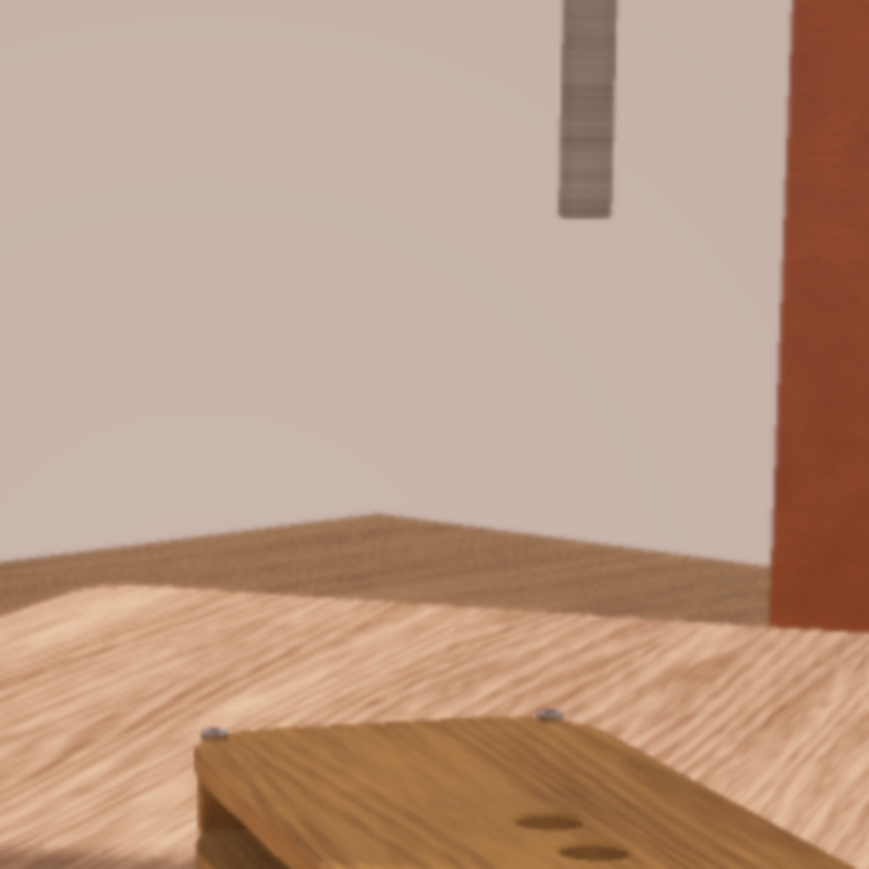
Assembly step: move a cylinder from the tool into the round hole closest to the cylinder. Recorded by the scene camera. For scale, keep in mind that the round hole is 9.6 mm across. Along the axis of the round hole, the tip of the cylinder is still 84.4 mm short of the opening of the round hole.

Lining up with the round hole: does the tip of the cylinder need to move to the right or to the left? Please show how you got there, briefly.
Tip at (584, 218), round hole at (549, 820)
Gap along the axis ≈ 84.4 mm
Pushed straight in, it lands at (571, 818)
Its miss has a component of 21.3 px to the right
Scale that way ≈ 7.08 px/mm
Offset = 21.3 / 7.08 = 3.0 mm
Final answer: left
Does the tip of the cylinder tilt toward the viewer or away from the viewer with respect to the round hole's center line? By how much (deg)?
0 deg
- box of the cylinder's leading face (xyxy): [561, 218, 608, 219]
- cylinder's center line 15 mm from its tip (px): (587, 106)
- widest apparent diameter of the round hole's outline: 68 px
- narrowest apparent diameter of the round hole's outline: 16 px
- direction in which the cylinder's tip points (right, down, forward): [0.00, 0.98, 0.19]
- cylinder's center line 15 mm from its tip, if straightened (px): (587, 106)
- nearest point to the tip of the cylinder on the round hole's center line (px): (562, 219)
